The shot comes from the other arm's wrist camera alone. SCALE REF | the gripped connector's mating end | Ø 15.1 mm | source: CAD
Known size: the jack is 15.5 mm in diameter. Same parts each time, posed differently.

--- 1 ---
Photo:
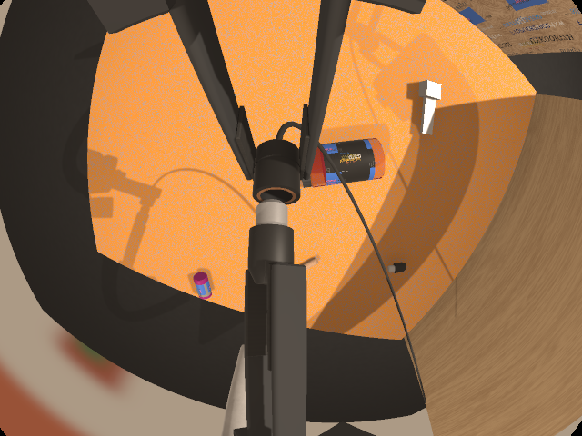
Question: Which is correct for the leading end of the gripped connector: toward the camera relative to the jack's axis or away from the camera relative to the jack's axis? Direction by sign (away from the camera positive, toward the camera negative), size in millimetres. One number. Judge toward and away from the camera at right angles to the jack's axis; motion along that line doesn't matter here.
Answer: 4.3

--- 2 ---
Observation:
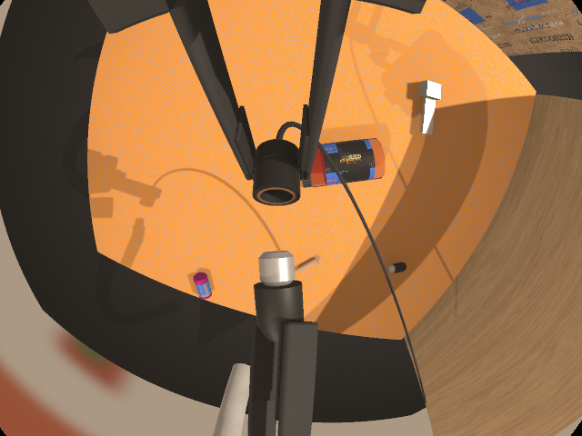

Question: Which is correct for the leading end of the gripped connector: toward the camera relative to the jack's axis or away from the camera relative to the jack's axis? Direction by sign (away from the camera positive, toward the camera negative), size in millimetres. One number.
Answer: -2.3

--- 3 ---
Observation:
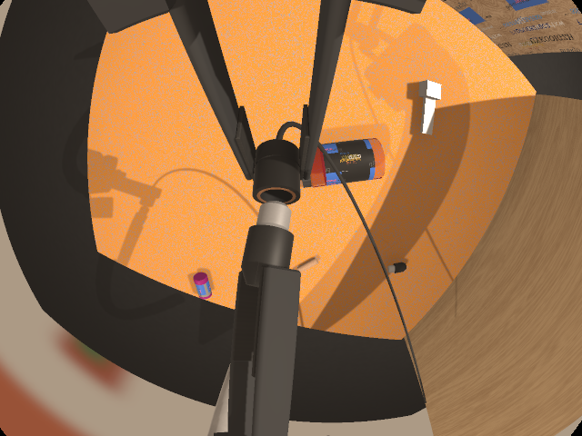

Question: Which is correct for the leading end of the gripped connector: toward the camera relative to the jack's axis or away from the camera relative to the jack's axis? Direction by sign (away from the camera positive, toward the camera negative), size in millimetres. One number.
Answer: 1.9

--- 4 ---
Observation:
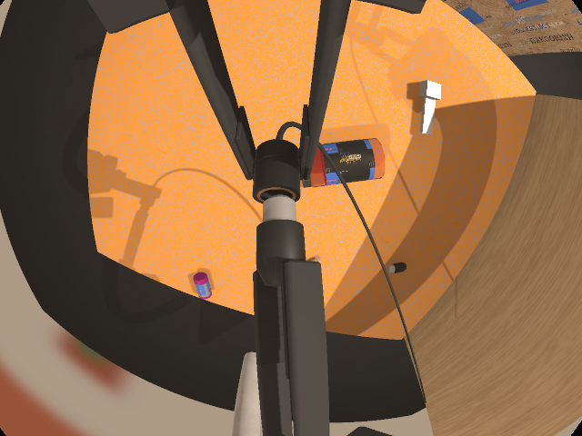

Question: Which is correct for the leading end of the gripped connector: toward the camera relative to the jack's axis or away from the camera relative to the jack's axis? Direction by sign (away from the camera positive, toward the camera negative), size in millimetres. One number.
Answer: -1.3

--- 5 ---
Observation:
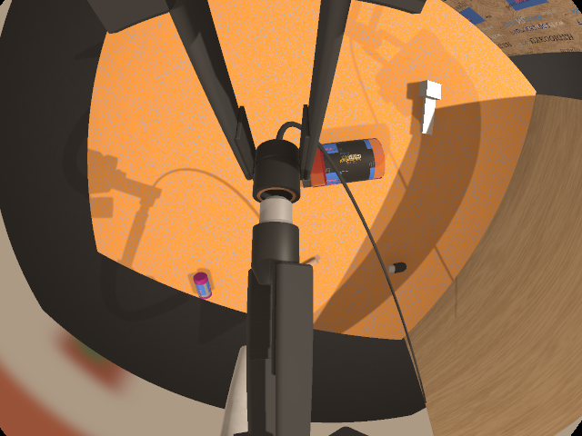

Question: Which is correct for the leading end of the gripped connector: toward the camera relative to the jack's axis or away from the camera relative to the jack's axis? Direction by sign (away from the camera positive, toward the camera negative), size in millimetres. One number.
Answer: 0.0

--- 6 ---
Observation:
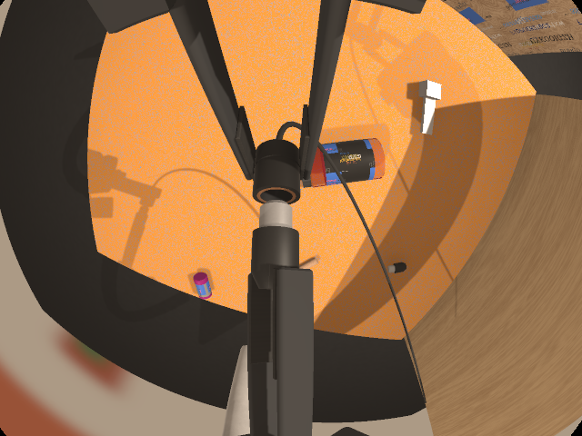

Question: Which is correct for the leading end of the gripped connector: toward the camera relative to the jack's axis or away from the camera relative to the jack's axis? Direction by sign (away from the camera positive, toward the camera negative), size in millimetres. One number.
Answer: 0.0

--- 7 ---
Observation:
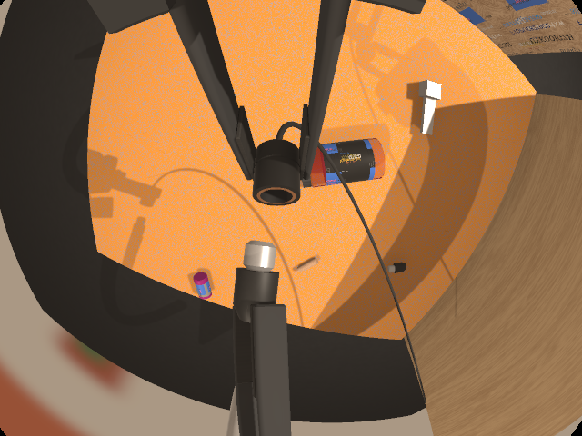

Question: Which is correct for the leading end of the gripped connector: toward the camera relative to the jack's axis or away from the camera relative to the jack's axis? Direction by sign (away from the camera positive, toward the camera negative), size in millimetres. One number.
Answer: 9.5

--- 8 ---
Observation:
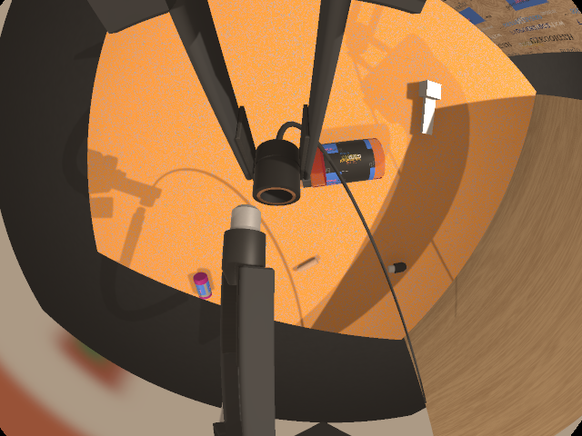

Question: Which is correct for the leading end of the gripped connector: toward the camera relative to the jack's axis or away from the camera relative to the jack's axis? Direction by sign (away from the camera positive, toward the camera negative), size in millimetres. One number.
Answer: 10.6
